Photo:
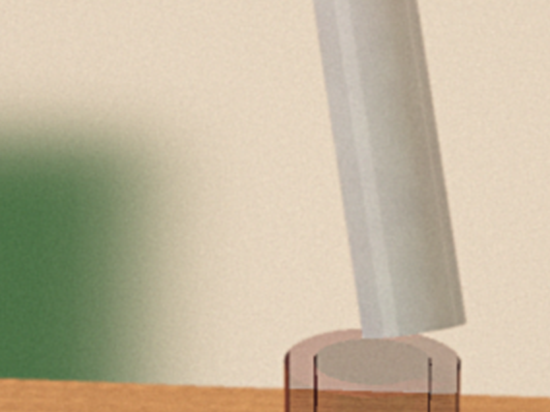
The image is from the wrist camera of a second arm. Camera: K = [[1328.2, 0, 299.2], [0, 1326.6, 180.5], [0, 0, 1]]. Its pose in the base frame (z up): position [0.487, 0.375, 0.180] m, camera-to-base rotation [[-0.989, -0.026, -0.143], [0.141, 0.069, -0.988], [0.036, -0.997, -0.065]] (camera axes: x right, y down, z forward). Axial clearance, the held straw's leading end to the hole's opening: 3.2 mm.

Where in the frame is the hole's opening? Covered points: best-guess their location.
[372, 360]

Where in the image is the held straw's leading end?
[414, 330]

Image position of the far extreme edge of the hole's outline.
[373, 338]

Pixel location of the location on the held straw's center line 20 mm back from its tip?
[385, 137]

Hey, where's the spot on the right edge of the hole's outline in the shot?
[431, 362]

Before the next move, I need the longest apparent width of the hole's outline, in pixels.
117

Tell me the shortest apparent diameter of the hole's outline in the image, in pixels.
46

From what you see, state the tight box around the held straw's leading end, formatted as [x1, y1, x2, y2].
[363, 321, 466, 338]

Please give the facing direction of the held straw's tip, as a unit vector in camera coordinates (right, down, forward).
[0.15, 0.99, -0.04]

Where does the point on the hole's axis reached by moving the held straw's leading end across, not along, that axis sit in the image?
[372, 331]

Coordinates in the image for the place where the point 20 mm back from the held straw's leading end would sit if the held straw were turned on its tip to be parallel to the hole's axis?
[419, 140]

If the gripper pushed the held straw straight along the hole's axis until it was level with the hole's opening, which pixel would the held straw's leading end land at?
[413, 358]

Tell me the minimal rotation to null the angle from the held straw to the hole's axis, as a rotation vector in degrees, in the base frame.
[-18, -6, 2]

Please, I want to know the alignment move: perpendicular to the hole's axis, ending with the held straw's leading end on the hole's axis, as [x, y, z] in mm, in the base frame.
[4.3, -0.1, -0.3]

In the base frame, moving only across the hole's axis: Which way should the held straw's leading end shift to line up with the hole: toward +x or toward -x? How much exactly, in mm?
4 mm +x

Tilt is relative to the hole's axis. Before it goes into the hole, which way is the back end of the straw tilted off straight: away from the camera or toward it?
The back end is tilted 17° away from the camera.

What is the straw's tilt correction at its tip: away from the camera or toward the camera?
The tip needs 17° away from the camera.

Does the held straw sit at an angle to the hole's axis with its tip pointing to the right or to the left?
Right

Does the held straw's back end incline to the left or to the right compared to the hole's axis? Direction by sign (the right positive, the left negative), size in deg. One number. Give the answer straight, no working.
-10

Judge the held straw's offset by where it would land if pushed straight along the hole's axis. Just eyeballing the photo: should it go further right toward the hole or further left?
It should go further left.

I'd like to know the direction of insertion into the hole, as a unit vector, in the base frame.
[-0.06, -0.19, -0.98]
